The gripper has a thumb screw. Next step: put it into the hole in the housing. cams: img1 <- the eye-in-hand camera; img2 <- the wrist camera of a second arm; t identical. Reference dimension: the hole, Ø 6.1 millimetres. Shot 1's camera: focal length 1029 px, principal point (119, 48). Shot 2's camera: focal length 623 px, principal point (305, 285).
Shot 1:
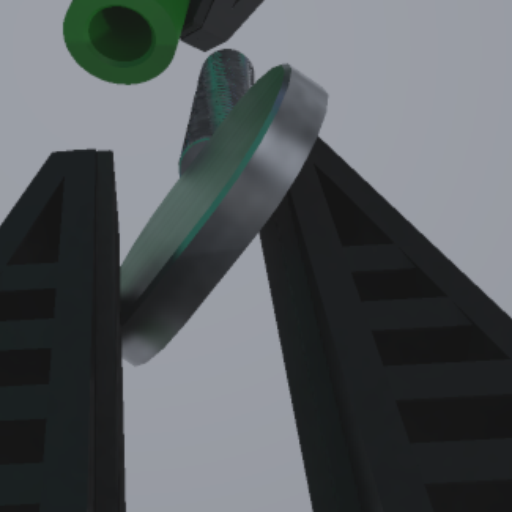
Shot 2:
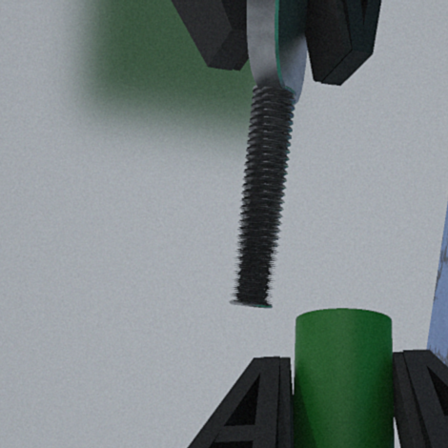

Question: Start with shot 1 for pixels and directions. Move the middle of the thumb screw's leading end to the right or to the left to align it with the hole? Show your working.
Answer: Leading end at (227, 73), hole at (119, 36)
Gap along the axis ≈ 0.8 mm
Pushed straight in, it lands at (228, 68)
Its miss has a component of 113.8 px to the right
Scale that way ≈ 10.73 px/mm
Offset = 113.8 / 10.73 = 10.6 mm
Answer: Left

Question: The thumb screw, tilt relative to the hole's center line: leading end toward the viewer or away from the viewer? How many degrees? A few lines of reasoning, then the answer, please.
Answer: If it were straight, the thumb screw would be seen about 35° from end-on
It's seen about 17° from end-on
Its tail end leans 35 - 17 = 18° toward the viewer, so its leading end points away from the viewer
Answer: Away, 18°

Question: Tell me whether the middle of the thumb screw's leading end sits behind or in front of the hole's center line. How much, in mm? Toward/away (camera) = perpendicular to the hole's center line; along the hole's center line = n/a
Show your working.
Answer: Shot 1: leading end at (227, 73), hole at (119, 36)
Shot 2: leading end at (250, 306), hole at (343, 321)
Let g be the gap along the axis, d the offset away from shot 1's camera, and s the offset to the right in shot 1
s ≈ 10.6 mm
In shot 1 it looks -0.3 mm out along the axis: 0.56 g + 0.82 d - 0.08 s = -0.3
In shot 2 it looks 1.6 mm out along the axis: 0.97 g - 0.24 d + 0.07 s = 1.6
Solving: g = 0.9 mm, d = 0.1 mm
Answer: Behind, 0.1 mm
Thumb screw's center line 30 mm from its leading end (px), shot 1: (207, 205)
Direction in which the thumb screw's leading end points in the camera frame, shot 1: [0.14, -0.26, 0.95]
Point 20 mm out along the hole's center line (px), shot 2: (344, 163)
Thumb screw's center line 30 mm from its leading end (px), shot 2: (281, 36)
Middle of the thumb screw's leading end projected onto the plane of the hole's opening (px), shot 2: (250, 313)
